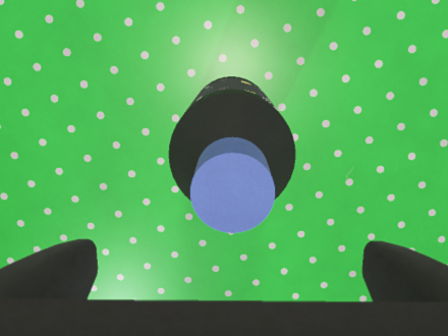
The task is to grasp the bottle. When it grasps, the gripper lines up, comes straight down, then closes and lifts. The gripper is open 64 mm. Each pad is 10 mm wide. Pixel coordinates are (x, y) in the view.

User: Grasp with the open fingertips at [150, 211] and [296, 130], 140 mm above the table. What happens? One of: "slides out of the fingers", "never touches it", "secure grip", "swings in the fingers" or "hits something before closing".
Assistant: secure grip
